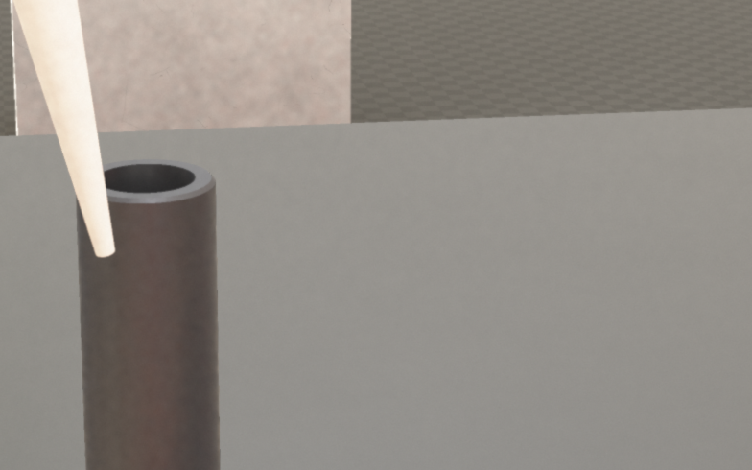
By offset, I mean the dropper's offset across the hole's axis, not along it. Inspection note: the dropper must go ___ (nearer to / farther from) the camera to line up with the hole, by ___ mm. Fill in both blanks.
Farther from, 29 mm
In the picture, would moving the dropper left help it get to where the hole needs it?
No
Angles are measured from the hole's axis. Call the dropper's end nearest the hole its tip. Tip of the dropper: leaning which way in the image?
Right
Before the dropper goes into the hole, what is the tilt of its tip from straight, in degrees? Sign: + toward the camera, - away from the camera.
-8°
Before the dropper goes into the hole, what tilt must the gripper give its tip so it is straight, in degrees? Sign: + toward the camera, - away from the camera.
+8°
